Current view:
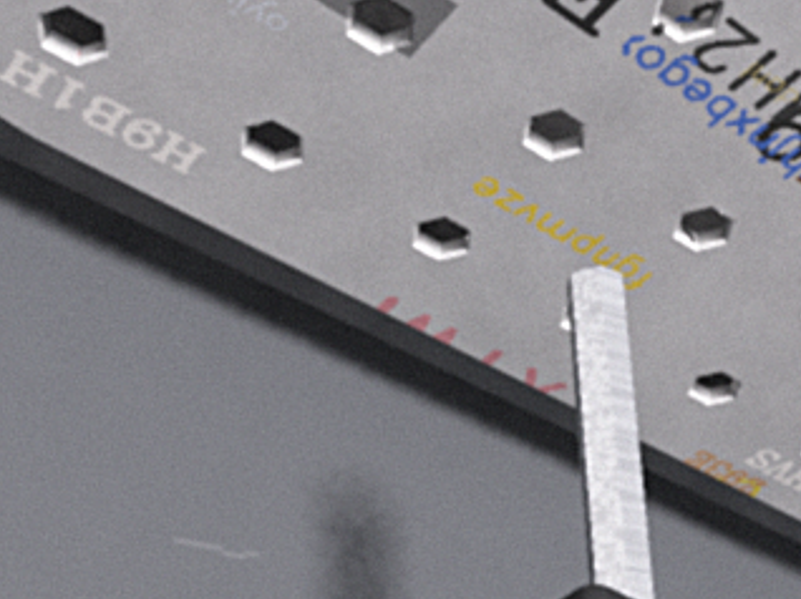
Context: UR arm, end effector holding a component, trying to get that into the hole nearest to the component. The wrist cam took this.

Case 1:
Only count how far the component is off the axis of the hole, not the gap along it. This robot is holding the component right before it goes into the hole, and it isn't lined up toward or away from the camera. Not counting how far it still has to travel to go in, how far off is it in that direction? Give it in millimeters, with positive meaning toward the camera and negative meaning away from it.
+4 mm
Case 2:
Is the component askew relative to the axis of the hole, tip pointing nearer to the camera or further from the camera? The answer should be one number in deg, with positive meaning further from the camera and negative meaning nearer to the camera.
-15
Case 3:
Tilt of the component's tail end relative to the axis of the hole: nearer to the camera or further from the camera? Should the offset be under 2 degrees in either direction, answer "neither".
further
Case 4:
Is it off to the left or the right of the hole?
right
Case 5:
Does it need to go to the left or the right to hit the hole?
left
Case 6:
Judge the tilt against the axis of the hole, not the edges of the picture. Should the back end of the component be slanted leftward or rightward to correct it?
It should be slanted leftward.
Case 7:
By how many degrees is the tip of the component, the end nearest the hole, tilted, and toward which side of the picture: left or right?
5° to the left
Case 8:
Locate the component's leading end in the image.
(593, 277)
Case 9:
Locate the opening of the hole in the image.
(555, 134)
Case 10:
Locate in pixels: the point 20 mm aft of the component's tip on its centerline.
(616, 540)
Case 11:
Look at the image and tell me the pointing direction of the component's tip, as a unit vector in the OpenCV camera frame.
[-0.10, -0.90, 0.41]
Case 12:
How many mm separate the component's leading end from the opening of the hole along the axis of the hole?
20 mm
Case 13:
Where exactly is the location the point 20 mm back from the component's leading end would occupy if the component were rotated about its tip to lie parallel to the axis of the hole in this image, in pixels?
(591, 508)
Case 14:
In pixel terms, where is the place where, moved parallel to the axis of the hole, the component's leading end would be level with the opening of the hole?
(595, 99)
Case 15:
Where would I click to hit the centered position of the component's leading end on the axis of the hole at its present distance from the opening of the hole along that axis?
(548, 312)
